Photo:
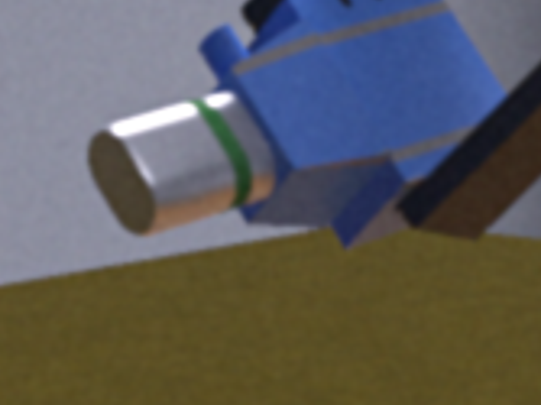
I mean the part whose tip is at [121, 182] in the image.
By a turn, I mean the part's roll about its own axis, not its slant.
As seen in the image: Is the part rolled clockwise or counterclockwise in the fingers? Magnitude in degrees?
Clockwise, 8°

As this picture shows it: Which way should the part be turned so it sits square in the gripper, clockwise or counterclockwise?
Counterclockwise
